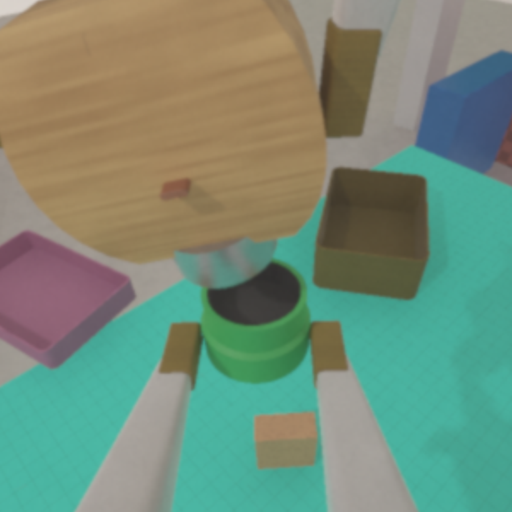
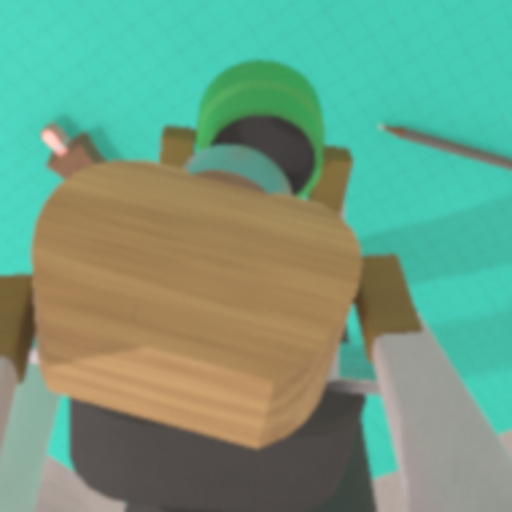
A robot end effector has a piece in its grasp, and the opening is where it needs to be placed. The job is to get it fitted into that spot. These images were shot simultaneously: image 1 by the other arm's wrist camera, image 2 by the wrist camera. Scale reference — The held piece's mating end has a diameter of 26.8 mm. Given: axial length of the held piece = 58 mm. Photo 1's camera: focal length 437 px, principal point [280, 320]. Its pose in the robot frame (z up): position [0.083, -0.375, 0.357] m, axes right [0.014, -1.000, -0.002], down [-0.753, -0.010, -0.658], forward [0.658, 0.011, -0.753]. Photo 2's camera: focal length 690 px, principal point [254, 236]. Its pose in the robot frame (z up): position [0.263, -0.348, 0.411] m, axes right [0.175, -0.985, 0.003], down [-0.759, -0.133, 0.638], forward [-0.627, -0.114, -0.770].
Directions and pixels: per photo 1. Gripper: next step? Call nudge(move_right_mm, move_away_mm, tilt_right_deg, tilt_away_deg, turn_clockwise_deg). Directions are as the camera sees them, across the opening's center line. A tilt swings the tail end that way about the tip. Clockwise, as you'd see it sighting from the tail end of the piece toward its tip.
nudge(6.0, -0.3, 12, -1, 0)
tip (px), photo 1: [228, 253]
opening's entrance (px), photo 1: [254, 290]
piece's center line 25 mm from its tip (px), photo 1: [193, 166]
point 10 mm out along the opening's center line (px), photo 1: [252, 263]
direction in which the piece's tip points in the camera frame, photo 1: [0.22, 0.64, 0.73]
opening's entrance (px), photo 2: [261, 162]
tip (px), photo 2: [235, 193]
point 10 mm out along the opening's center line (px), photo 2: [261, 186]
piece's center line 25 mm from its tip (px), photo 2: [207, 261]
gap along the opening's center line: 13.8 mm
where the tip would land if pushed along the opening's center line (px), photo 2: [236, 160]
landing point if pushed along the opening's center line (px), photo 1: [233, 291]
